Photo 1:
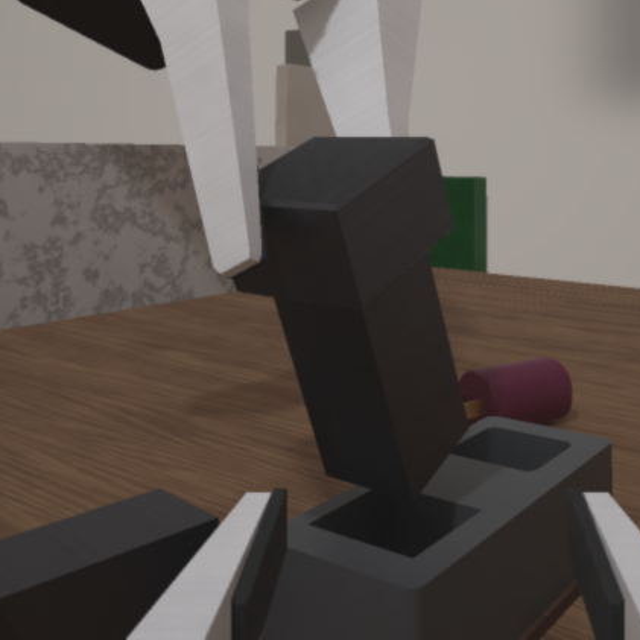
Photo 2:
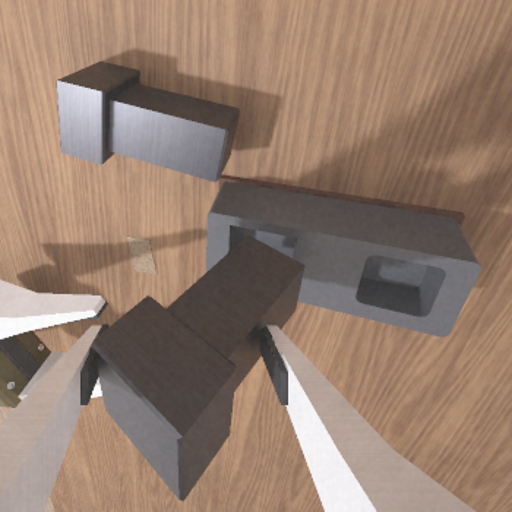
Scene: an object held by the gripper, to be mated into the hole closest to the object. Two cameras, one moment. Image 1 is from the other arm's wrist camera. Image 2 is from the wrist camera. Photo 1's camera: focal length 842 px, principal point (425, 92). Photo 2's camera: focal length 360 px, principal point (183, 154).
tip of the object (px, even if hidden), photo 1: (399, 455)
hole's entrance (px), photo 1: (396, 517)
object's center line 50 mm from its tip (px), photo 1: (354, 285)
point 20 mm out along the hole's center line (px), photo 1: (397, 434)
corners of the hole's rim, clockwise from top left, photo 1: (307, 524), (383, 483), (482, 509), (413, 558)
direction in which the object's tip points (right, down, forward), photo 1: [0.21, 0.94, 0.26]
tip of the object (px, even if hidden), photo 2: (273, 270)
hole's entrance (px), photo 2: (259, 256)
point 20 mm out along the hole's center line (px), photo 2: (253, 287)
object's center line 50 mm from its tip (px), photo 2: (201, 348)
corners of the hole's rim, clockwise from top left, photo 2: (229, 224), (296, 238), (289, 287), (227, 272)
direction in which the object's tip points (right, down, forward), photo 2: [0.68, -0.36, 0.64]
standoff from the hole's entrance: 11.9 mm
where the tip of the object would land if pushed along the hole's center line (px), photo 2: (276, 252)
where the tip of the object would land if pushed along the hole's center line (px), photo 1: (399, 502)
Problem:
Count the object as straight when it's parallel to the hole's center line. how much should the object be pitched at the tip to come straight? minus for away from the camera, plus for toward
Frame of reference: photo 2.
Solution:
-2°
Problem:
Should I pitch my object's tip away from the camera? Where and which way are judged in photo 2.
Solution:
Yes.
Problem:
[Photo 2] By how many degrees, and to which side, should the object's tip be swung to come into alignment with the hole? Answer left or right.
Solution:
23 degrees, left
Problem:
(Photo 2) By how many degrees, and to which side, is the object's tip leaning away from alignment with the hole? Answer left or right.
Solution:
23 degrees, right
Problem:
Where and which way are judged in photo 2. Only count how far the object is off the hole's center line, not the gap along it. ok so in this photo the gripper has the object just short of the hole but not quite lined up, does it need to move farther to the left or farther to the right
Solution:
farther to the left
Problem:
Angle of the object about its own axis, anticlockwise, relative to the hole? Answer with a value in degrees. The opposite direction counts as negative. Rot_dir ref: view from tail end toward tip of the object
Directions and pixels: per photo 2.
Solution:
-1
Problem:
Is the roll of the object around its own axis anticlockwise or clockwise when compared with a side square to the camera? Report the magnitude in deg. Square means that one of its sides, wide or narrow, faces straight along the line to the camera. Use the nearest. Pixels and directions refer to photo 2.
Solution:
anticlockwise, 22°
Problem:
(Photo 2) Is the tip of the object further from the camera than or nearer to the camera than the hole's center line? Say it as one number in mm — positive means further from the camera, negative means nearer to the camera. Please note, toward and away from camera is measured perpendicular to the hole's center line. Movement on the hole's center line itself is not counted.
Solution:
-4.8
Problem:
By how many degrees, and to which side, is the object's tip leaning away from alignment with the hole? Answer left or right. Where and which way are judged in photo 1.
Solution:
13 degrees, right
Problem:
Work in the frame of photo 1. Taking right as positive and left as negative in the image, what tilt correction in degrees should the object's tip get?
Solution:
-13°
